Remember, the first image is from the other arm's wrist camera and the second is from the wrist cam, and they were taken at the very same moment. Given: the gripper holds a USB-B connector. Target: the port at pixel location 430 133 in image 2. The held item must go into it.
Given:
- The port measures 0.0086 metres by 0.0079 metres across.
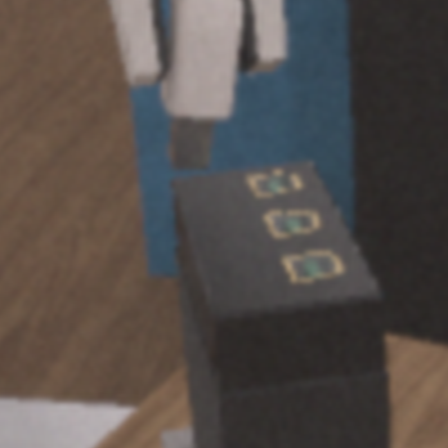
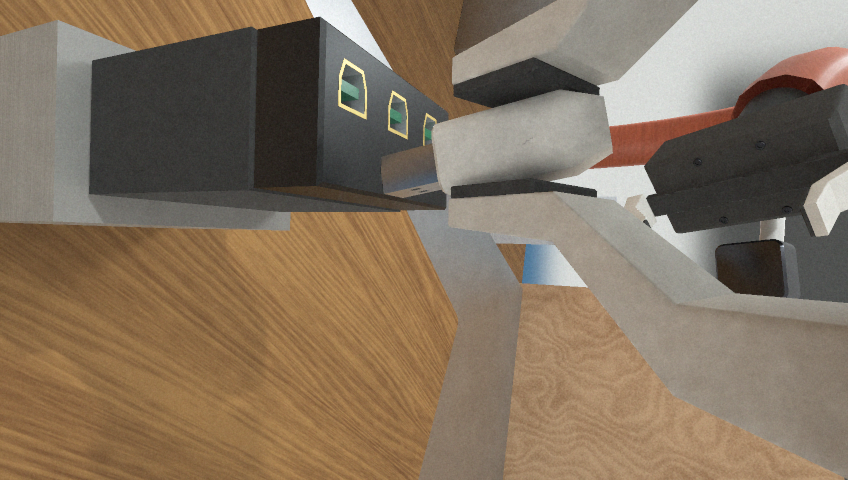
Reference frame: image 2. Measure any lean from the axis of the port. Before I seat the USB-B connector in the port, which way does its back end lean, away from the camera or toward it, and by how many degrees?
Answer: Away from the camera, by 3 degrees.
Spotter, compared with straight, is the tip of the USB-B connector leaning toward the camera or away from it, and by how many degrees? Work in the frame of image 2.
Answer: Toward the camera, 3°
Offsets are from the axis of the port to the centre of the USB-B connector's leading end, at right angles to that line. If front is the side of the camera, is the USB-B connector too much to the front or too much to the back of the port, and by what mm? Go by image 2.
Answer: Too much to the front, 39.7 mm.
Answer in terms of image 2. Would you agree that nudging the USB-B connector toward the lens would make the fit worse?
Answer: Yes
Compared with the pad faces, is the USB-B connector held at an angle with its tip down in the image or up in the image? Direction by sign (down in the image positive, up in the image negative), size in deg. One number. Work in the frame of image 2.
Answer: 10
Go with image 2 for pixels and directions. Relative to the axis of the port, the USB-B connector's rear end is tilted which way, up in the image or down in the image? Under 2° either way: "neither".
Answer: up
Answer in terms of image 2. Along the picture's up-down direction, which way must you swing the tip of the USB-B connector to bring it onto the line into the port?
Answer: Upward
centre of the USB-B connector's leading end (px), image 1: (188, 163)
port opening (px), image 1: (313, 266)
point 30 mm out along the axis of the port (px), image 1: (306, 109)
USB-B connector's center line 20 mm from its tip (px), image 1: (199, 67)
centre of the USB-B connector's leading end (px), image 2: (390, 177)
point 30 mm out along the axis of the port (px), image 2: (542, 125)
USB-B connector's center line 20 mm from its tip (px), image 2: (489, 153)
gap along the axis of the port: 7.5 mm
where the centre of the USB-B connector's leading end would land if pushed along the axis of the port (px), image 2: (357, 178)
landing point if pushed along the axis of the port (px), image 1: (191, 197)
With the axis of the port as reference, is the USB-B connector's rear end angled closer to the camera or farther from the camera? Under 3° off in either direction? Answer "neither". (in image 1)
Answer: neither
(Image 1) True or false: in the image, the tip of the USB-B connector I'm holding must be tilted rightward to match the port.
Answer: True
